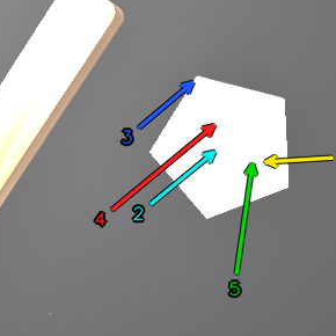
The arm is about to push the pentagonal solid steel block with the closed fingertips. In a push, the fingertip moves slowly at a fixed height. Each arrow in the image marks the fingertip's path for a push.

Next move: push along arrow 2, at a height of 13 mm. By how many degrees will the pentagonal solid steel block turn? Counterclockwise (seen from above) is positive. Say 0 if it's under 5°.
0

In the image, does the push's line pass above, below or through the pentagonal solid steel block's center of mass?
Through it

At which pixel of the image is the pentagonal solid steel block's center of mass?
[225, 144]

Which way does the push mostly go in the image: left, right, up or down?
right
